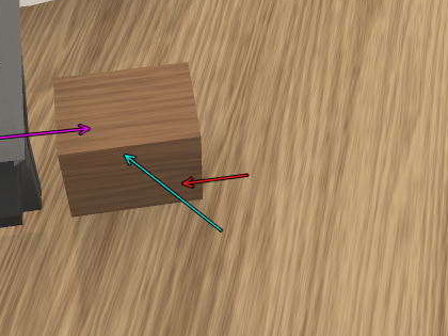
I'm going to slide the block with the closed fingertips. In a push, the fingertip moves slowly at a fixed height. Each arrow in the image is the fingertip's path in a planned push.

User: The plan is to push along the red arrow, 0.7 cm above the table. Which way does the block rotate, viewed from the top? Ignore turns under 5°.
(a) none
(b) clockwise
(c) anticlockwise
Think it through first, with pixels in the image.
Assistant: The push goes from (247, 175) to (183, 183).
In the image, it goes mostly left.
The center of mass is at (129, 140). Projected to the push's height, it's at (131, 159).
The push's line passes below the center of mass.
Pushing left, below the center of mass, turns it clockwise.
Answer: b
